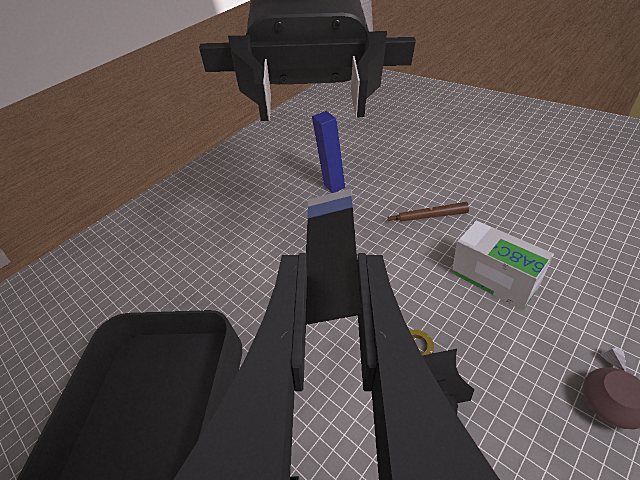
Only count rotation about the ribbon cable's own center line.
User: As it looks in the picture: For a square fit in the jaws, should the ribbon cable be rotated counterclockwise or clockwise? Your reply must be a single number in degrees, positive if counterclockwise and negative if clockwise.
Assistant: -18

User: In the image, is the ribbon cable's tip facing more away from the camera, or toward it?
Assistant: Away

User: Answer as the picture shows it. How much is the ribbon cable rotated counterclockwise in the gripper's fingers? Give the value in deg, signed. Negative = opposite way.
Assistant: +18

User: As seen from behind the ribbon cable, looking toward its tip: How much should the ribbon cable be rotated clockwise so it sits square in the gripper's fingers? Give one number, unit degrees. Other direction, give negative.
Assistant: +18
